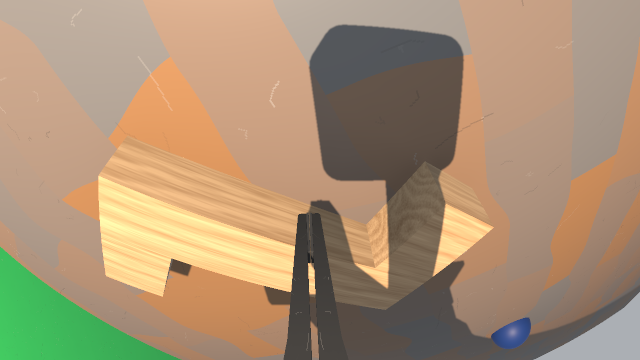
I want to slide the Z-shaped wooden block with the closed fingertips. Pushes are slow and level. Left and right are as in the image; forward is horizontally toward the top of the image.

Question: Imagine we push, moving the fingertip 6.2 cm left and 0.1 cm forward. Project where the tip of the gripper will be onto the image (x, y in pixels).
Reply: (130, 218)

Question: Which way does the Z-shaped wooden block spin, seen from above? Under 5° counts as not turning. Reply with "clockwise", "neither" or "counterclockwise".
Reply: counterclockwise

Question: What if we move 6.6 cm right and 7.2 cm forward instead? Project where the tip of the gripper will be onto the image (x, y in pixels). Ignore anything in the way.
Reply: (567, 2)

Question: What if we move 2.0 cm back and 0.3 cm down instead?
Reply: (310, 248)

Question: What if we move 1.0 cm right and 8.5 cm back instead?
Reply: (332, 322)
